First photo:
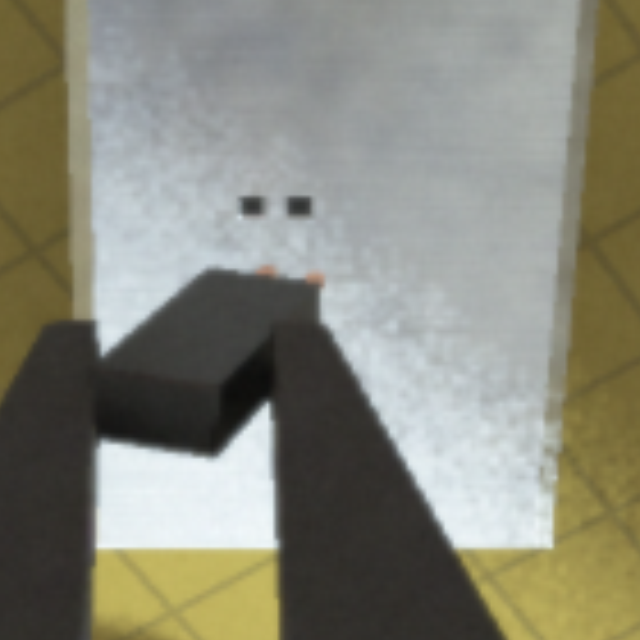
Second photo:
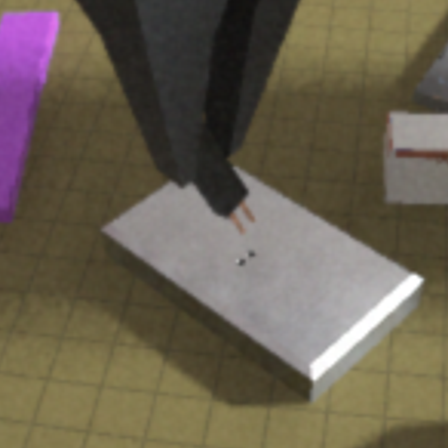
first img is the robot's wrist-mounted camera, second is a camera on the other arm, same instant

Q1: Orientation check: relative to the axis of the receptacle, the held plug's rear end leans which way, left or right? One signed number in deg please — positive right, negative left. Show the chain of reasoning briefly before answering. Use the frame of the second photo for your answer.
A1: Tip at (248, 226)
20 mm back along its center line: (206, 166)
If it were straight, that would be at (247, 157)
The difference has a component of 40.7 px left
At about 4.73 px/mm, that's 40.7 / 4.73 = 8.6 mm
Its rear end leans asin(8.6 / 20) = 25° that way, so its tip points right
So: -25
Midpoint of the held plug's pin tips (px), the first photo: (293, 276)
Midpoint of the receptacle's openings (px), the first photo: (275, 208)
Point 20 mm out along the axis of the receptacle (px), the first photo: (286, 368)
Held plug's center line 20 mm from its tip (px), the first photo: (210, 356)
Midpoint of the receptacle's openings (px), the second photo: (246, 257)
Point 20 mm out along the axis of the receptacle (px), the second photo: (244, 191)
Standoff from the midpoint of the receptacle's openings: 9.0 mm
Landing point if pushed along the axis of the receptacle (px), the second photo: (249, 255)
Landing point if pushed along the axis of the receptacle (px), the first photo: (288, 208)
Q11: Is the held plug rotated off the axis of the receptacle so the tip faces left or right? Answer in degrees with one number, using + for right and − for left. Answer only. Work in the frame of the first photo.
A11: 16
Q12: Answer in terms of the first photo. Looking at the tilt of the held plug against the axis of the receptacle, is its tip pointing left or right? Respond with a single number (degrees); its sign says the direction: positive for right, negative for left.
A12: 16
